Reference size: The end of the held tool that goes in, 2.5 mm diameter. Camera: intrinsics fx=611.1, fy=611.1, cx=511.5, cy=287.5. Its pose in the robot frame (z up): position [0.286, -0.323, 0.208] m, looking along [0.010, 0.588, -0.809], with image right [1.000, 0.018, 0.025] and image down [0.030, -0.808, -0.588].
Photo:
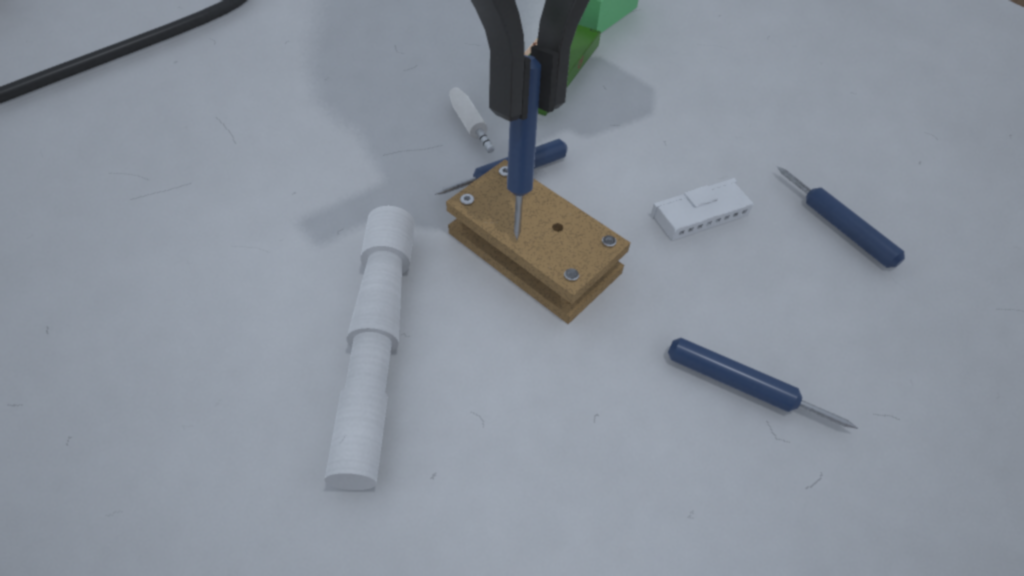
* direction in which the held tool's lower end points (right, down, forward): [-0.04, 0.81, 0.59]
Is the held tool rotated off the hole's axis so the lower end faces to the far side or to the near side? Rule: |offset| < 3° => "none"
near side
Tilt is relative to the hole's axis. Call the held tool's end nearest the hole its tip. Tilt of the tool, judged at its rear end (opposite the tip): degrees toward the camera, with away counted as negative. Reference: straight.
-18°
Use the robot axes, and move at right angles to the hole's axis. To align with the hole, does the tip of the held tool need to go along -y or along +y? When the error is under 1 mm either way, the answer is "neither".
+y
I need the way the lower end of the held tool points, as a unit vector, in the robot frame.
[-0.01, -0.31, -0.95]
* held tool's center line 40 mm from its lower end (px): (522, 128)
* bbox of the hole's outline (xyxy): [552, 223, 563, 231]
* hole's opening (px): (557, 227)
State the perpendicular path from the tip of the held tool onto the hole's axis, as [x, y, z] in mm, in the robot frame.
[14.5, 8.1, 0.0]
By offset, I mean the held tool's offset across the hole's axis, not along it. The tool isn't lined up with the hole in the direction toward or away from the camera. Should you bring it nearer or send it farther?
Farther
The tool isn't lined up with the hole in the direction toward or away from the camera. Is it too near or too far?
Too near
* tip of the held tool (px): (516, 240)
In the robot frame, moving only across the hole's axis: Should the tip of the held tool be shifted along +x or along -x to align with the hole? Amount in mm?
+x, 14 mm
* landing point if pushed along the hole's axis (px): (516, 243)
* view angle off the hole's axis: 42°
